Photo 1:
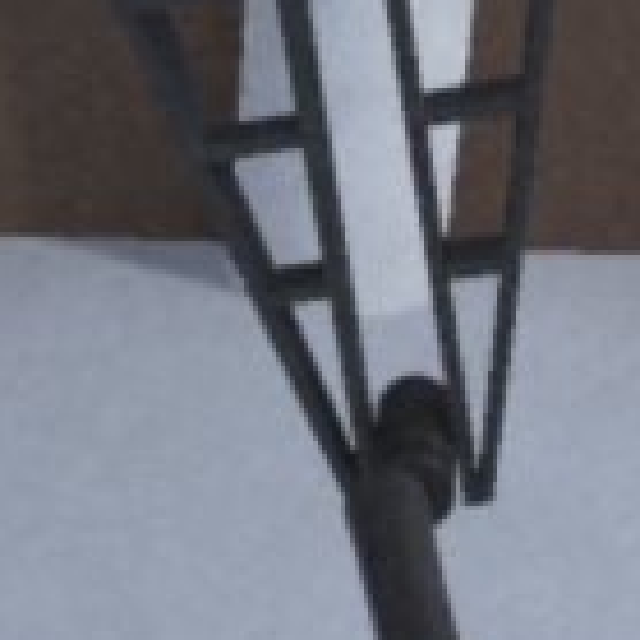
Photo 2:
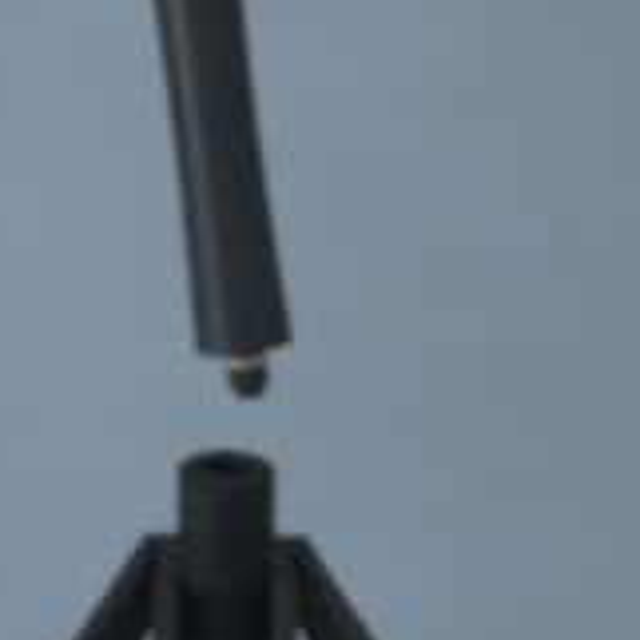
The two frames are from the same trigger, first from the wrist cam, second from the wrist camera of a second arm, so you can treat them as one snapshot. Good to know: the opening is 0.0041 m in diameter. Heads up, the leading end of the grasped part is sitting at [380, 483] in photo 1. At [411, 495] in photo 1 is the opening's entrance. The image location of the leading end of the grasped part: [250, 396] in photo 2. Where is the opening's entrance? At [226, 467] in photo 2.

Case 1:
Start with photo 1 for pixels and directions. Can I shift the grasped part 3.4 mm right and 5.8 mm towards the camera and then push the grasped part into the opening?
Not yet. That move goes the wrong way. Swing the grasped part's back end 9 deg left and 6 deg towards the camera, pivoting on its tip. Shift the grasped part 3.4 mm right and 5.8 mm away from the camera. Then guide it straight in.
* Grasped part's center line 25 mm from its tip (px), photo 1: [413, 625]
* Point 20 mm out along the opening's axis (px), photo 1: [407, 584]
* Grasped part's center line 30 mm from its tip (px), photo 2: [205, 58]
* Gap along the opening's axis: 9.5 mm
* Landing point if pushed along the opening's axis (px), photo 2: [249, 495]
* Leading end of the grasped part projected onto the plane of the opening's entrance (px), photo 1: [383, 444]
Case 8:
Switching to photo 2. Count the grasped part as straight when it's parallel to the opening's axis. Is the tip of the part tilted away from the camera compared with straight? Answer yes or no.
no
